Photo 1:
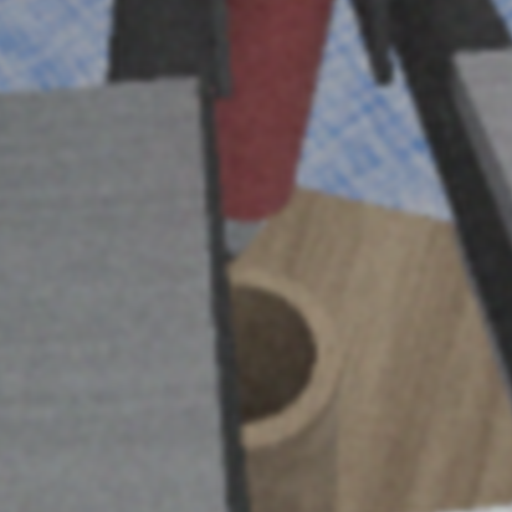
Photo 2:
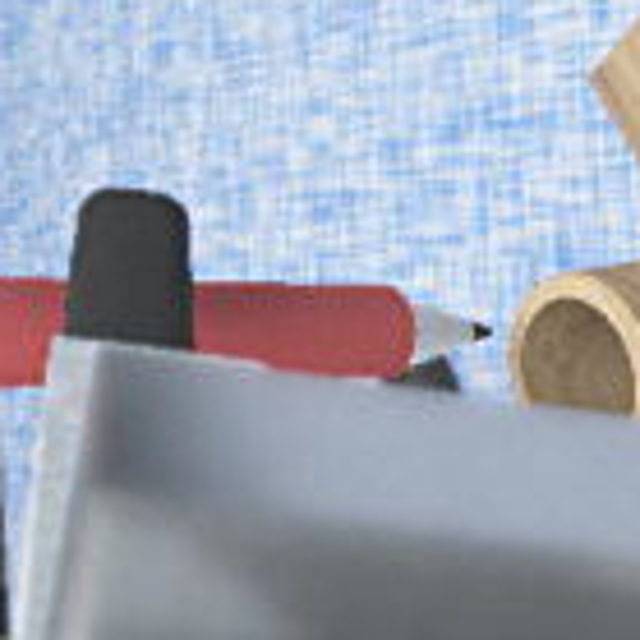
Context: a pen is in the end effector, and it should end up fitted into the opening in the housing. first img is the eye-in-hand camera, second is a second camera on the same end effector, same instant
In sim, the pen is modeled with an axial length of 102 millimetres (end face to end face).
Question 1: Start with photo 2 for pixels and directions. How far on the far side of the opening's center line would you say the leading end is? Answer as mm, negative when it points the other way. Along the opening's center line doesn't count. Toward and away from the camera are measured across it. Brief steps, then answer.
Photo 2: leading end at [489, 331], opening at [575, 377]
Photo 1: leading end at [231, 259], opening at [237, 353]
Let g be the gap along the axis, d the offset away from photo 2's camera, and s the offset downward in photo 2
s ≈ -7.0 mm
In photo 2 it looks 8.1 mm out along the axis: 0.75 g + 0.66 d + 0.02 s = 8.1
In photo 1 it looks 0.5 mm across the axis (right is positive): -0.7 d - 0.71 s = 0.5
Solving: g = 5.4 mm, d = 6.4 mm
So: 6.4

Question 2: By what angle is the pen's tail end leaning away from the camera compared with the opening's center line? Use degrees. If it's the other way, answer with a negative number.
-4
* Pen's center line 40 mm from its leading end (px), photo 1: [273, 28]
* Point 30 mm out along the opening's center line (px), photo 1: [222, 218]
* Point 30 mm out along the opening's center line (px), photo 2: [356, 425]
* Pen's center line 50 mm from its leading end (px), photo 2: [106, 332]
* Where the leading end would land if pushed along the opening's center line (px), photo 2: [524, 325]
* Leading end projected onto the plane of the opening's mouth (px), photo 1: [233, 281]
